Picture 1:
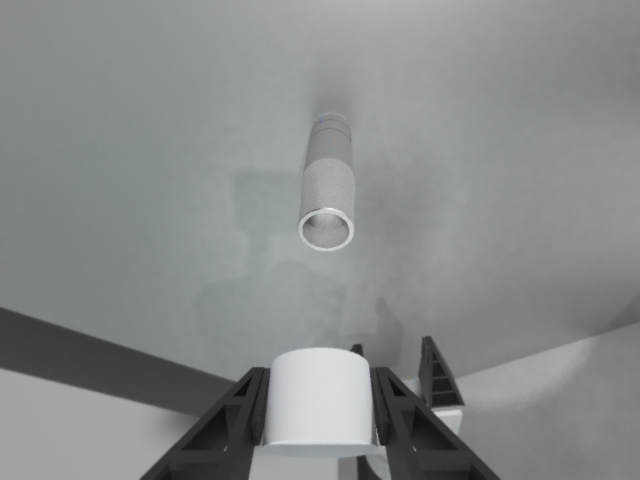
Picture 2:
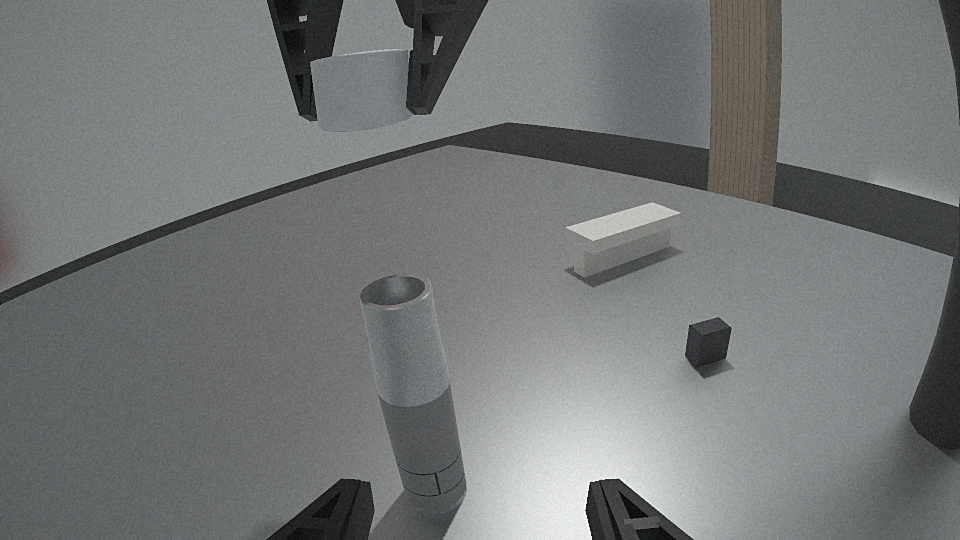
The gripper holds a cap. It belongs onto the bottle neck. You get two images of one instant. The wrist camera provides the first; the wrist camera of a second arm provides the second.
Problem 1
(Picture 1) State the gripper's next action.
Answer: Tilt the cap's back end 3 deg left and 3 deg to the near side, pivoting on its leading end. Shift the cap 2.2 mm to the near side. Then push it straight on.
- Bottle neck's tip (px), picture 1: (325, 231)
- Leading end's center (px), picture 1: (320, 367)
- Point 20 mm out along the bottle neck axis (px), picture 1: (324, 259)
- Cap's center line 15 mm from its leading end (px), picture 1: (320, 416)
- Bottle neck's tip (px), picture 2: (395, 290)
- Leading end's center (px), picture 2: (365, 120)
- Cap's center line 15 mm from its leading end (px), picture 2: (361, 79)
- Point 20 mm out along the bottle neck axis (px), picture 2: (387, 245)
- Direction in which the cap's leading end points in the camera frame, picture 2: [0.05, 0.87, 0.48]
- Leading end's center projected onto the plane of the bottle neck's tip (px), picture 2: (394, 292)
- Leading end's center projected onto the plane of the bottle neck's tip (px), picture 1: (326, 234)

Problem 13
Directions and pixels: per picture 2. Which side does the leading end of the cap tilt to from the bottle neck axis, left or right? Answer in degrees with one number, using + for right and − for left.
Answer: -2
